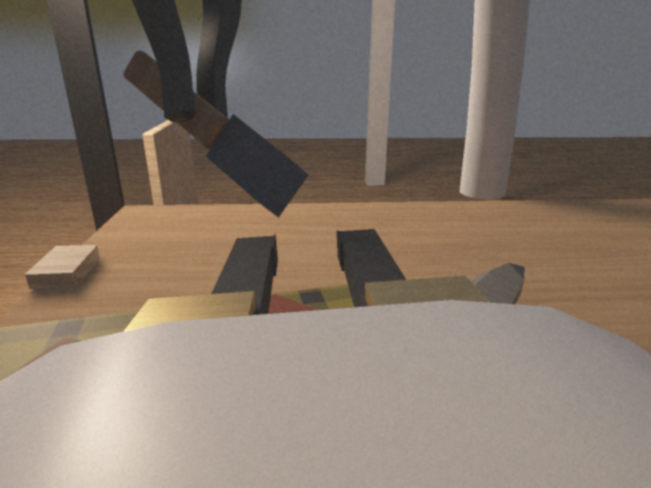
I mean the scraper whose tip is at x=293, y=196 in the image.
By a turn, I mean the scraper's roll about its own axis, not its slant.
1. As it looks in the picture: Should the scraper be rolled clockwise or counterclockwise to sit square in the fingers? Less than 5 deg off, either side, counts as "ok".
Counterclockwise
